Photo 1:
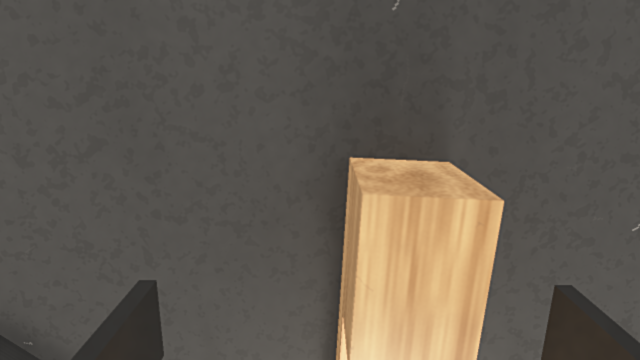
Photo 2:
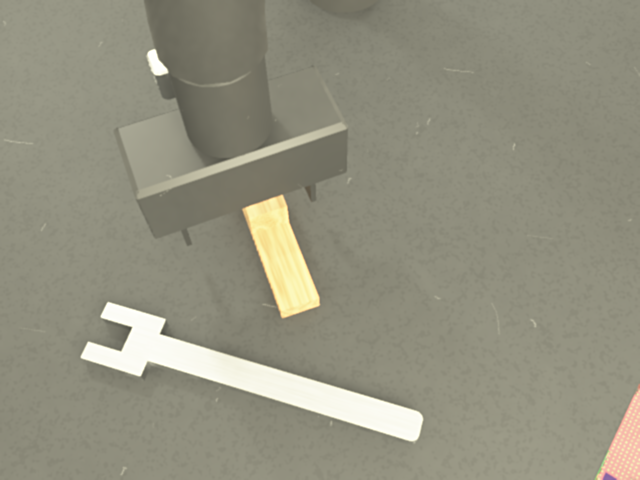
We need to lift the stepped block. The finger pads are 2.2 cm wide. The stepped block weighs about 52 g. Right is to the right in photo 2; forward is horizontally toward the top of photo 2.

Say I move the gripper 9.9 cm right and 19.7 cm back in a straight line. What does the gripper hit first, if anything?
Nothing
